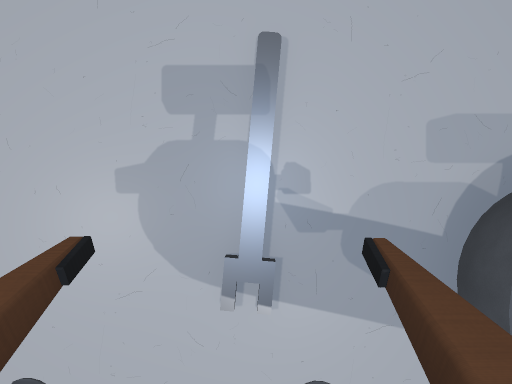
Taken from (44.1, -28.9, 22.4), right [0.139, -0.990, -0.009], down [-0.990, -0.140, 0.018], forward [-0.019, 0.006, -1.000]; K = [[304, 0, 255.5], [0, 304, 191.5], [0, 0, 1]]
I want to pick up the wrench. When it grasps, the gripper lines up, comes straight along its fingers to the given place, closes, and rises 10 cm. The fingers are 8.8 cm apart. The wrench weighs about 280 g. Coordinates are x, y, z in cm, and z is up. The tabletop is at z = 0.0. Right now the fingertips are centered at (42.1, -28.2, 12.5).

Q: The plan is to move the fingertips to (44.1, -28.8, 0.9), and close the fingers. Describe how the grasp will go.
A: It's held firmly, and lifts cleanly.

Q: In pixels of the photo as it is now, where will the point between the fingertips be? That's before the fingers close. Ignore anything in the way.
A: (256, 186)
